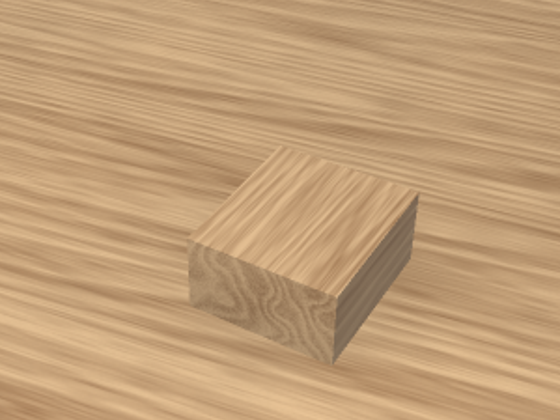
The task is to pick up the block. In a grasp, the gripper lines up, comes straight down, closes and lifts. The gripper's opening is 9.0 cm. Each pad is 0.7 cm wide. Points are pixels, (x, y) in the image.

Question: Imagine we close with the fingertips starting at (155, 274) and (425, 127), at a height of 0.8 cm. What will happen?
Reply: It slips out as the fingers close.
